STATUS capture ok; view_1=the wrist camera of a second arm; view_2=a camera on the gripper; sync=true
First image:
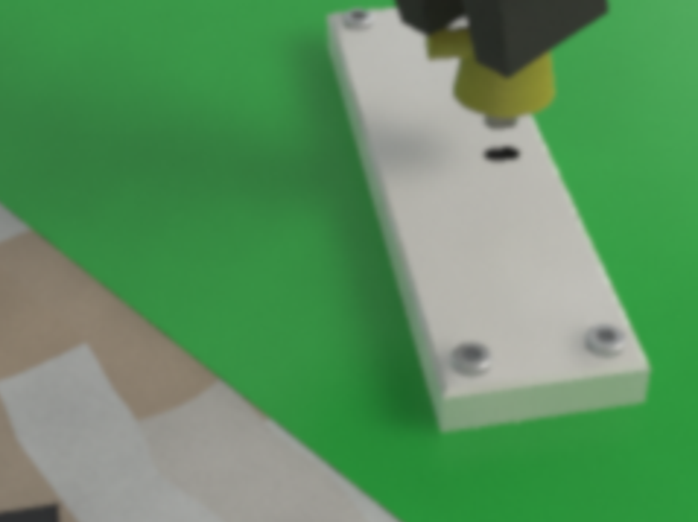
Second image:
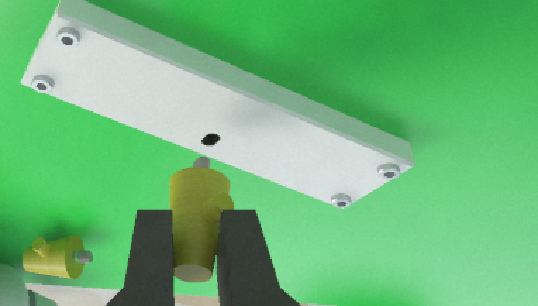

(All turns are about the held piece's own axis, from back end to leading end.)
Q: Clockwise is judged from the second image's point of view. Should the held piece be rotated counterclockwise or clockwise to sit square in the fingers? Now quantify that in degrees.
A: counterclockwise, 27°
